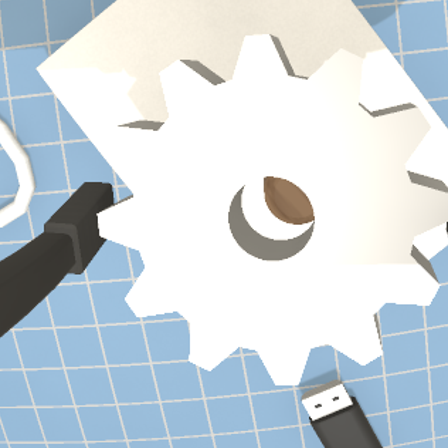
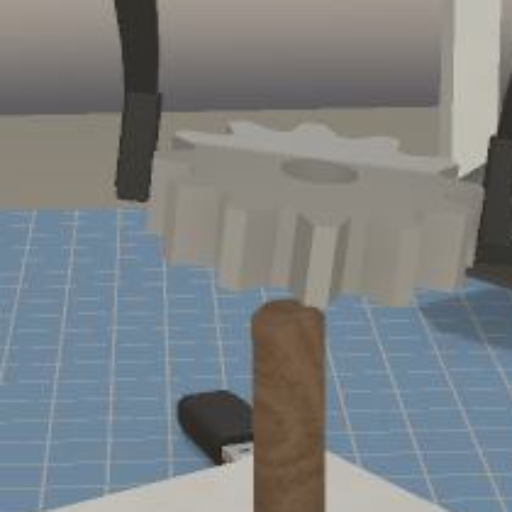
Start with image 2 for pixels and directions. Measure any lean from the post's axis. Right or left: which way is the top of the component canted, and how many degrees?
Right, 7 degrees
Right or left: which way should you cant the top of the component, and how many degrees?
Left, 7 degrees
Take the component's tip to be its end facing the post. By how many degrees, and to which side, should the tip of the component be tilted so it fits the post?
7° to the right
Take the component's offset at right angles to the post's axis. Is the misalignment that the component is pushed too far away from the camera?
No
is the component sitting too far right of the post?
yes
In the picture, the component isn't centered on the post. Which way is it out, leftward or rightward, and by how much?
Rightward, 3.9 mm
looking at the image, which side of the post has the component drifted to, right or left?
right
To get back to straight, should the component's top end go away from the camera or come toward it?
Away
